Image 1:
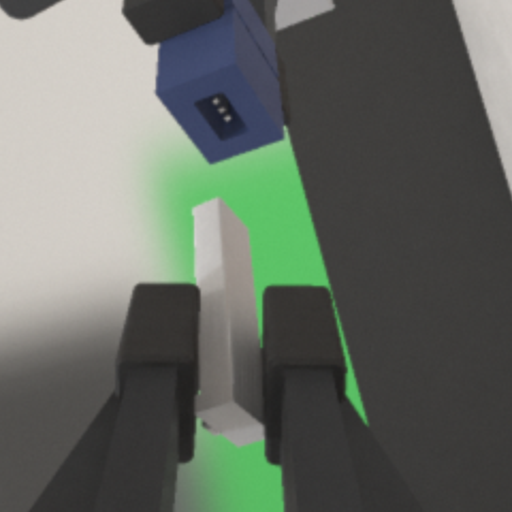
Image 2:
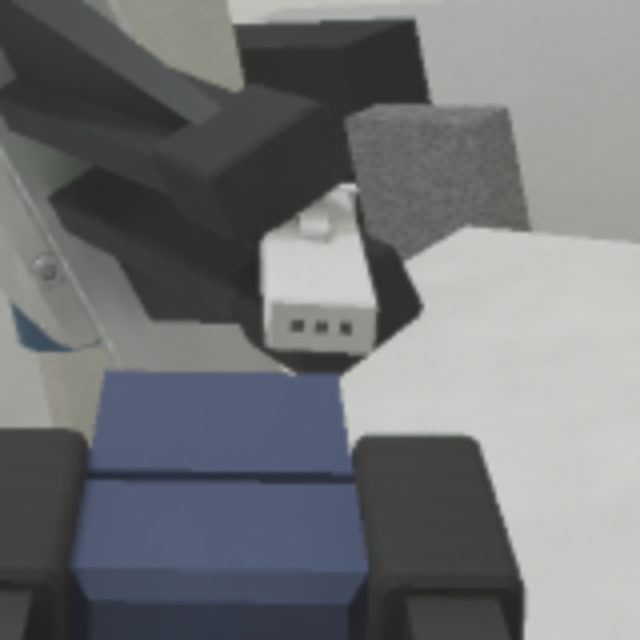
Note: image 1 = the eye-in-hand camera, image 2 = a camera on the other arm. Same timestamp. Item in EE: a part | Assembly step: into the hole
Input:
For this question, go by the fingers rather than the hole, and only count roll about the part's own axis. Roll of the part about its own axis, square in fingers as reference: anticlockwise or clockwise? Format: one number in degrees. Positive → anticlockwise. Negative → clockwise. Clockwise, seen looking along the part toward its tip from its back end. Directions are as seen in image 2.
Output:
29
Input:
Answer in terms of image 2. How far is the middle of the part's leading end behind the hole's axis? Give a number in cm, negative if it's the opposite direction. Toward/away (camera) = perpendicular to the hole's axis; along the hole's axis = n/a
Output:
-0.38
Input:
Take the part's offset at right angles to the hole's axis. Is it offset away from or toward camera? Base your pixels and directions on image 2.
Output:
Toward
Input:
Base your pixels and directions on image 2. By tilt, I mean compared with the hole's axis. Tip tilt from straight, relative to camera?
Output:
3° toward the camera.
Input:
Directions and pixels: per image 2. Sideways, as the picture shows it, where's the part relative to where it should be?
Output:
Too far right
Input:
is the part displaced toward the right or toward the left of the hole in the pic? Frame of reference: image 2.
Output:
toward the right
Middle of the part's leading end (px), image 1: x=221, y=217
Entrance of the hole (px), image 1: x=222, y=117
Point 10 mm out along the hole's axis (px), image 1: x=223, y=168
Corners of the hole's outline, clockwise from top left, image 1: x=192, y=102, x=222, y=91, x=250, y=131, x=221, y=141
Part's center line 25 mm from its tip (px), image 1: x=233, y=386
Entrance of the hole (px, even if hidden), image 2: x=220, y=450
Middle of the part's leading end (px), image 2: x=321, y=327
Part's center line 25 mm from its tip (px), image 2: x=305, y=219
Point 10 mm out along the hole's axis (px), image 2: x=221, y=382
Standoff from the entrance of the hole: 1.12 cm
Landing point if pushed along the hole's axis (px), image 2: x=331, y=398
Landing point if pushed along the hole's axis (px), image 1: x=220, y=159
